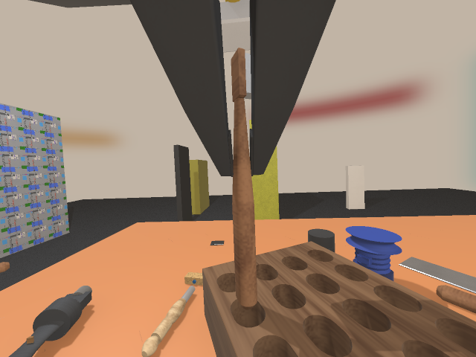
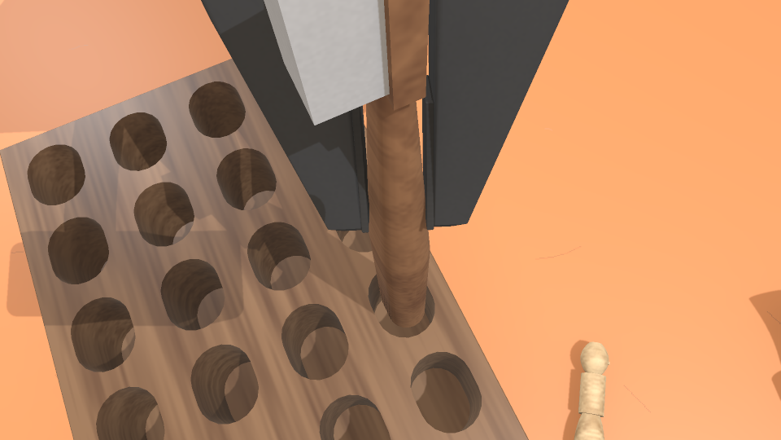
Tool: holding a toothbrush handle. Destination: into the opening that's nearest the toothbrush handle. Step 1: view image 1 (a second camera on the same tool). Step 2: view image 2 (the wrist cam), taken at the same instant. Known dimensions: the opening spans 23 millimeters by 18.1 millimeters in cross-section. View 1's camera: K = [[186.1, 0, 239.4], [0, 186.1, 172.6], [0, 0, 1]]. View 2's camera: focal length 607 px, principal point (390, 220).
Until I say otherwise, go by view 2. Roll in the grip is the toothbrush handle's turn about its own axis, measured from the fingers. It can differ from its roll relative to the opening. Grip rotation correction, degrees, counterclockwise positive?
-23°
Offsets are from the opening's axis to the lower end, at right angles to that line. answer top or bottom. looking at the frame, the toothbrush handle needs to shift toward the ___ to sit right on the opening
top
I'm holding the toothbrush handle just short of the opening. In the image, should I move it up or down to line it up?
up
